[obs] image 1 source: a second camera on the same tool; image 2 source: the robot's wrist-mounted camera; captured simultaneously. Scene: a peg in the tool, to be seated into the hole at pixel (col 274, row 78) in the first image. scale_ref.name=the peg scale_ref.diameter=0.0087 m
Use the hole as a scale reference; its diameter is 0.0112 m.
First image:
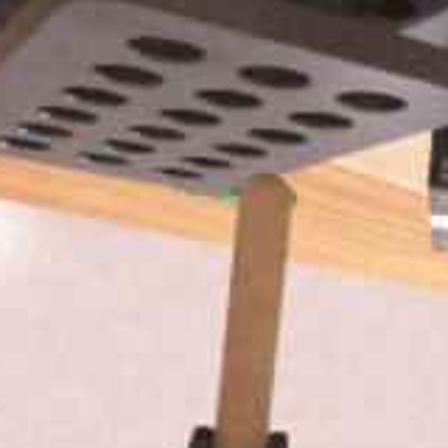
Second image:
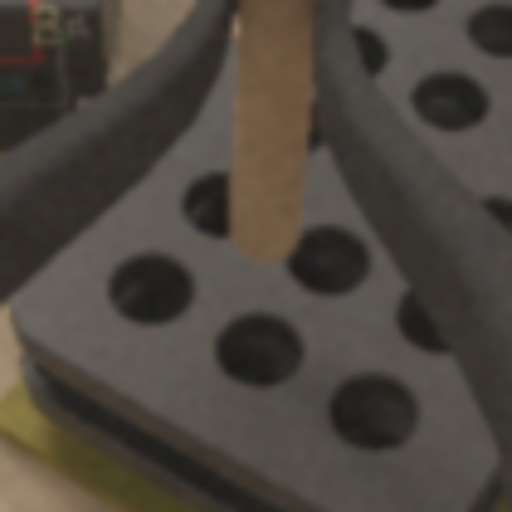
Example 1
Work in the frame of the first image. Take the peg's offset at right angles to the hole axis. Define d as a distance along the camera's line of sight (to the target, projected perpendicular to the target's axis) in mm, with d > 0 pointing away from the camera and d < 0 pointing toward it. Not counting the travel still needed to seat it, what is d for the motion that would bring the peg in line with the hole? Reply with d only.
-6.8

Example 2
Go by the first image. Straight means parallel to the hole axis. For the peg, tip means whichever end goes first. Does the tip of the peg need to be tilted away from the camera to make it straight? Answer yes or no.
yes

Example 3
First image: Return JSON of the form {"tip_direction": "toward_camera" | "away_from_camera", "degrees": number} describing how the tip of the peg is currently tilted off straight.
{"tip_direction": "toward_camera", "degrees": 3}

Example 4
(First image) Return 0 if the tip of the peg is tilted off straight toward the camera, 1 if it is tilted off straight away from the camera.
0
